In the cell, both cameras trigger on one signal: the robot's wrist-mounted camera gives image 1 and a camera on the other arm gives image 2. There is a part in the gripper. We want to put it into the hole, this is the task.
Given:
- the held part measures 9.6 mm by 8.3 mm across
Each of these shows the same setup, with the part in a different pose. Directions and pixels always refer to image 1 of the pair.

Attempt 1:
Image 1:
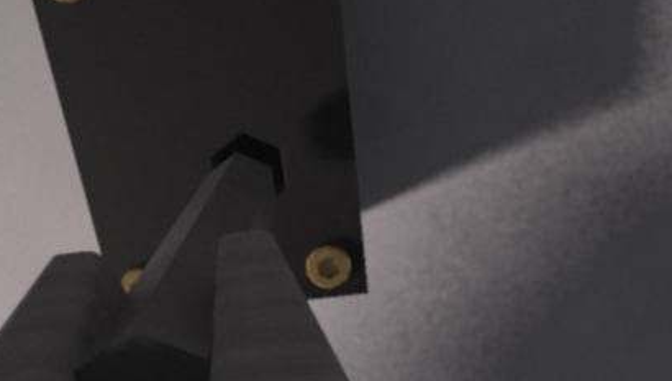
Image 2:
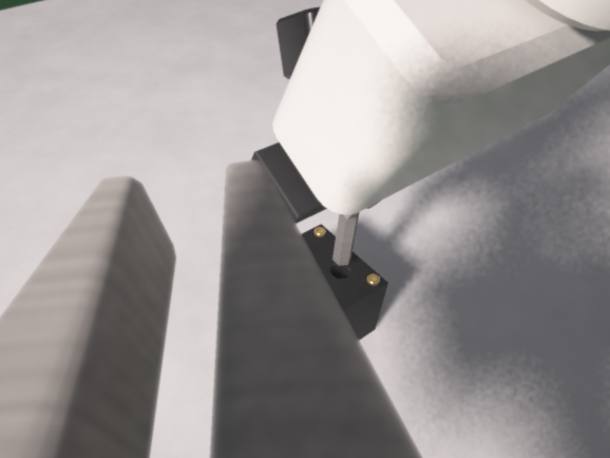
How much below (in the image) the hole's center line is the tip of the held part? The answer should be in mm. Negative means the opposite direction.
0.0
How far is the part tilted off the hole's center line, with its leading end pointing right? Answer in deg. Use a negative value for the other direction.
0
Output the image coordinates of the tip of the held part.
(242, 189)

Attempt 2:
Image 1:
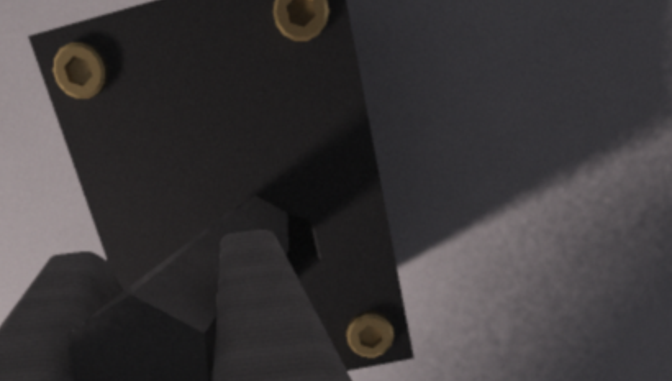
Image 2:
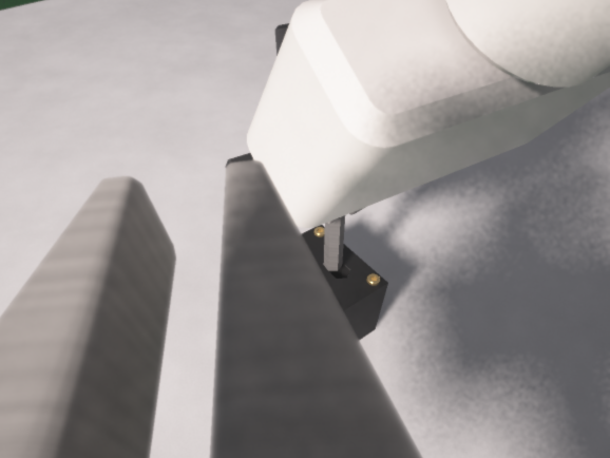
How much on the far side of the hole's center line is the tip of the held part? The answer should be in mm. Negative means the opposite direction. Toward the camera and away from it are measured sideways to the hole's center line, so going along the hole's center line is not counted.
-1.7
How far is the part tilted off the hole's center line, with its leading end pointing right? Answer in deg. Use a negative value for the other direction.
3
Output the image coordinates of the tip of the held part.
(256, 231)

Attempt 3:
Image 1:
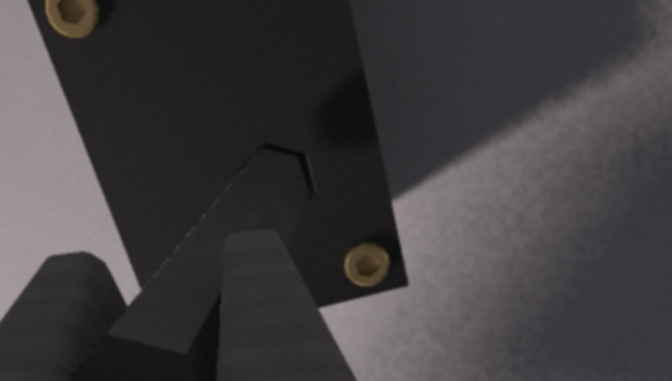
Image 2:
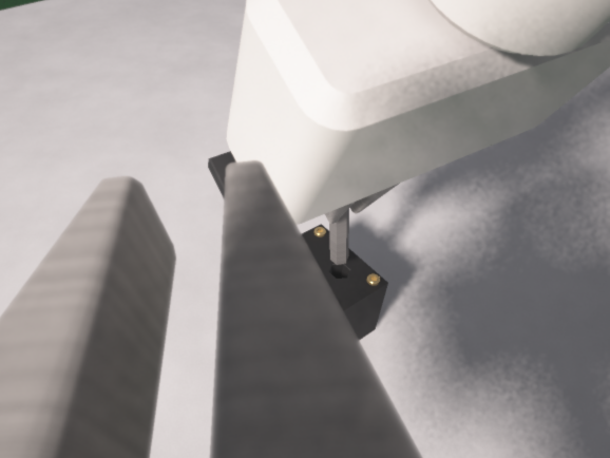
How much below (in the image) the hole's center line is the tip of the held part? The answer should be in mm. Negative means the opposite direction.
-1.7
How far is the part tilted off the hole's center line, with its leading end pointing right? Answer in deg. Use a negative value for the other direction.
8
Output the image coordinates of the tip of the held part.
(273, 183)

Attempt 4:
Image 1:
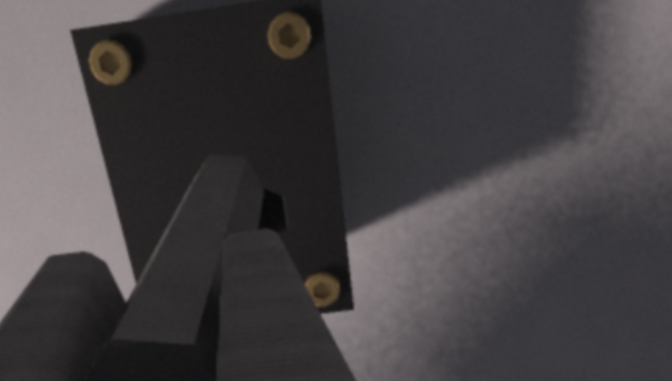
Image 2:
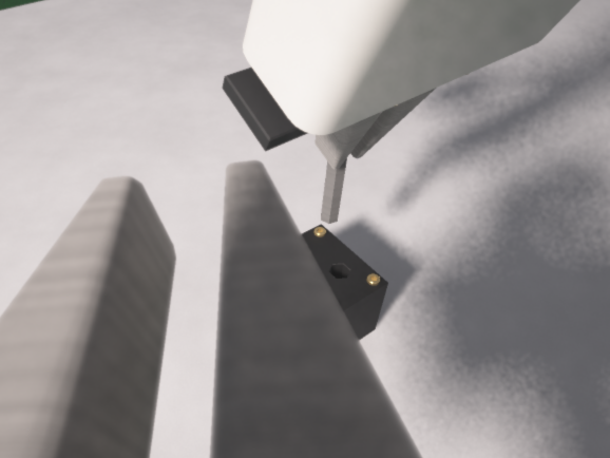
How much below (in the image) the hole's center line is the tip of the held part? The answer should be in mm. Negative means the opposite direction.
-12.3
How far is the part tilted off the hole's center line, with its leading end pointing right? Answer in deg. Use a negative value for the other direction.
-1
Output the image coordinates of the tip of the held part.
(227, 187)

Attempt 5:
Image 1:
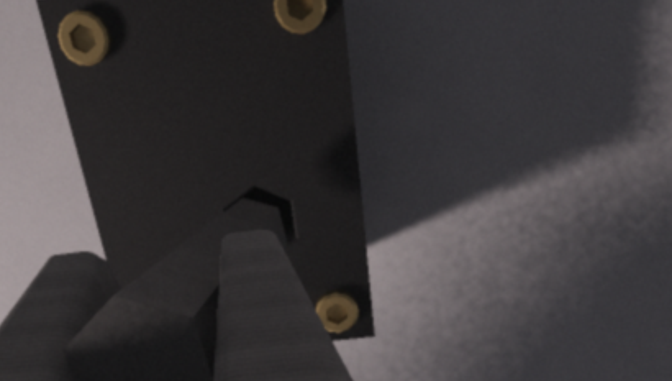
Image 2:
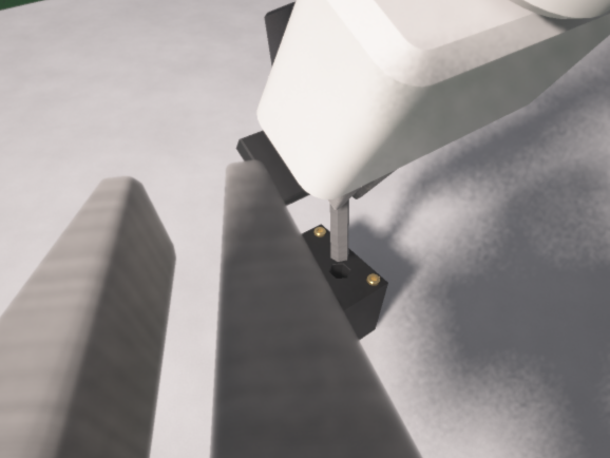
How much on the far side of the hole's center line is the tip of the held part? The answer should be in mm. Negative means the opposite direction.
-1.6
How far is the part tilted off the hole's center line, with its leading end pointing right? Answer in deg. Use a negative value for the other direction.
4
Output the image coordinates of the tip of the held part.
(253, 233)

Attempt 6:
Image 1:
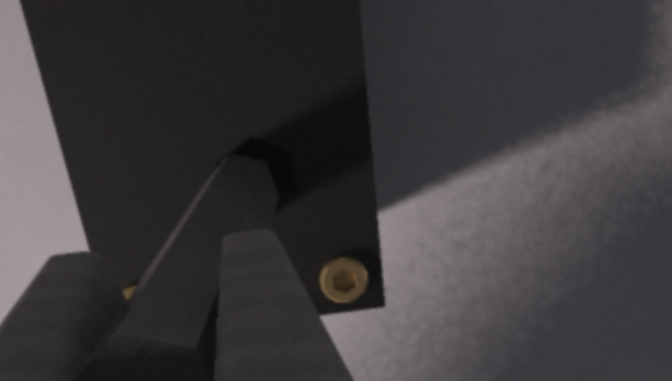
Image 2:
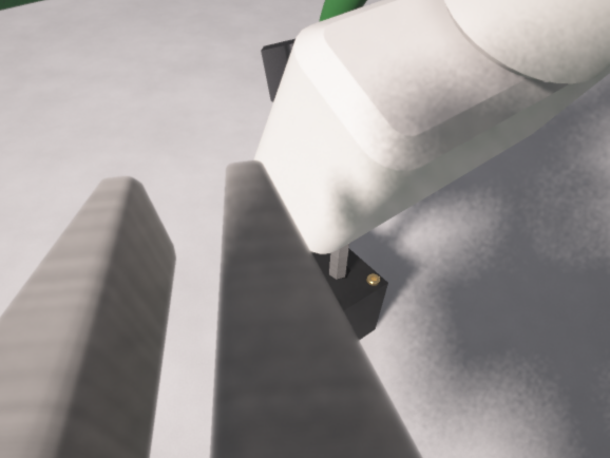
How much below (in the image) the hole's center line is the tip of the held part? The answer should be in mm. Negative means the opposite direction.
0.9
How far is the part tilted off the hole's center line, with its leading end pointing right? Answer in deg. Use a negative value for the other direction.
3
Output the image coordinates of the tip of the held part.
(242, 189)
